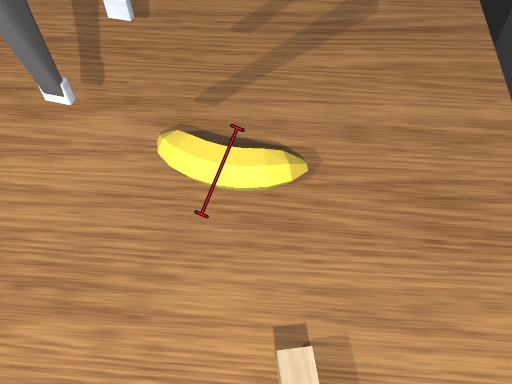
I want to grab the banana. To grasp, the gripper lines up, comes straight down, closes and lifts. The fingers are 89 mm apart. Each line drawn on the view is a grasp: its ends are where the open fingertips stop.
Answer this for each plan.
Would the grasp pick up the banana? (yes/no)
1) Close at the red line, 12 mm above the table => yes
